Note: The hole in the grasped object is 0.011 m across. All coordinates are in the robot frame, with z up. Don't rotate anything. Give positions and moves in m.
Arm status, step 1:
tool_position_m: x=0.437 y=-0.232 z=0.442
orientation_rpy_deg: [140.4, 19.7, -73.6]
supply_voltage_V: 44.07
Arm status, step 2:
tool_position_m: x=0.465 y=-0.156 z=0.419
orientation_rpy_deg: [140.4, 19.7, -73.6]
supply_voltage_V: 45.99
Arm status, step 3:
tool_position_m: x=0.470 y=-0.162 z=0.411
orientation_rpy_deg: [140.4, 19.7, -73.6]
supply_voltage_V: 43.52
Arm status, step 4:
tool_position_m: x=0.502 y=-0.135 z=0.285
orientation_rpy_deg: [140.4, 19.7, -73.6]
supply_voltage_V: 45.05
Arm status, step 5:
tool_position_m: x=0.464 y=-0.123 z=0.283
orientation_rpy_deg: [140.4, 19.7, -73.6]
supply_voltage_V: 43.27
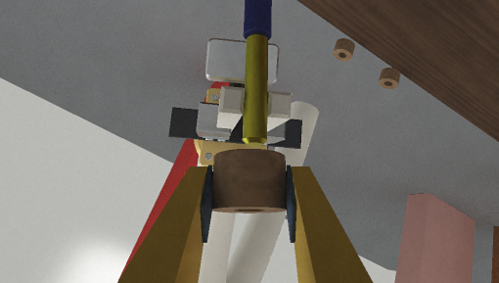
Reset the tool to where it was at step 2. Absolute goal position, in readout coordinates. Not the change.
x=0.465 y=-0.156 z=0.419
